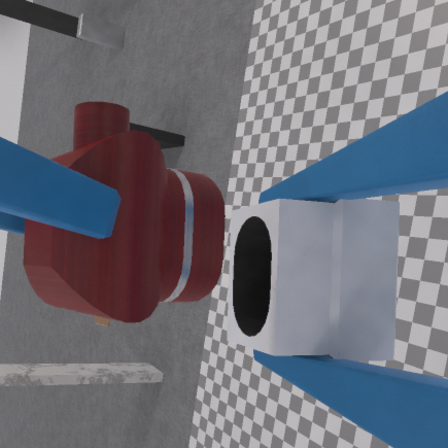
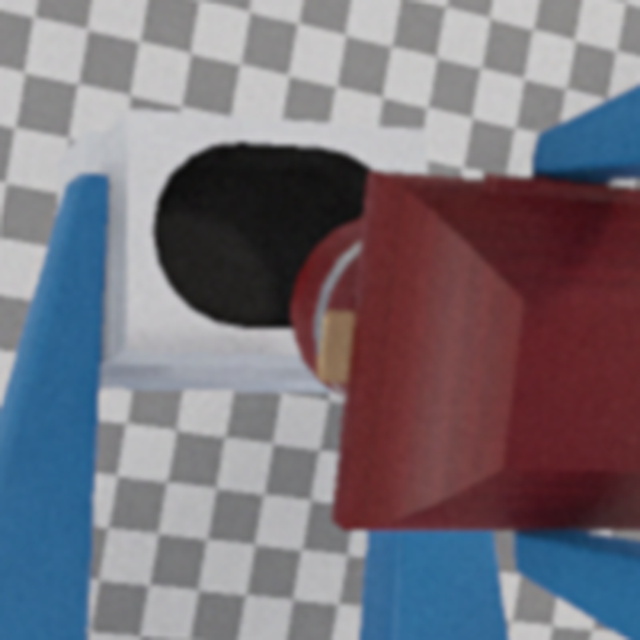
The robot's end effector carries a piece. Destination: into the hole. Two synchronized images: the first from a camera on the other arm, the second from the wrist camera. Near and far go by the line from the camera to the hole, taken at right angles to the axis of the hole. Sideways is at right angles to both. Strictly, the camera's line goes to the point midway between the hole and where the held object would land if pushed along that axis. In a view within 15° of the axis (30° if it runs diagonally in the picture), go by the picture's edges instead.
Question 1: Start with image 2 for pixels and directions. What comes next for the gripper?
Tilt the piece's rear end 16° toward the top of the picture and 7° further from the camera, pivoting on its leading end. Shift the piece 13.9 mm toward the top of the picture and 3.4 mm nearer to the camera. Then guide it straight in.
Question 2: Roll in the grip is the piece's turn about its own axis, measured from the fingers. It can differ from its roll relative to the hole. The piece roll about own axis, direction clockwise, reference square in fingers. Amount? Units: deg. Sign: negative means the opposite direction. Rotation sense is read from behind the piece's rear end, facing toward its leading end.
0
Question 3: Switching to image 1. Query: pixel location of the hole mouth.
(250, 276)
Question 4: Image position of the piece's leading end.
(197, 238)
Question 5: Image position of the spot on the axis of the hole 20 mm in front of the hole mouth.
(181, 274)
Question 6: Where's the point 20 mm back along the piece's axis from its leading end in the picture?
(125, 232)
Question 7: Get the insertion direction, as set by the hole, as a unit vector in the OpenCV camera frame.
[0.95, 0.03, 0.30]
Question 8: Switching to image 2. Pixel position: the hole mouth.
(282, 236)
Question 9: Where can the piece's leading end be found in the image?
(416, 309)
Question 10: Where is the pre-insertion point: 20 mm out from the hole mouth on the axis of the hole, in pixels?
(342, 204)
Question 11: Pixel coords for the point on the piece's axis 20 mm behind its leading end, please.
(495, 344)
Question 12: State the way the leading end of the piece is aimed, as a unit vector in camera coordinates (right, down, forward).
[-0.30, -0.20, 0.93]
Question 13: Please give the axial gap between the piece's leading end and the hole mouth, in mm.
20.0
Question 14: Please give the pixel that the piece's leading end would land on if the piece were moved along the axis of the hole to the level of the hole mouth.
(350, 330)
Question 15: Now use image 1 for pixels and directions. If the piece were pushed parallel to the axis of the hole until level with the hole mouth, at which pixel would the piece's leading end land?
(271, 242)
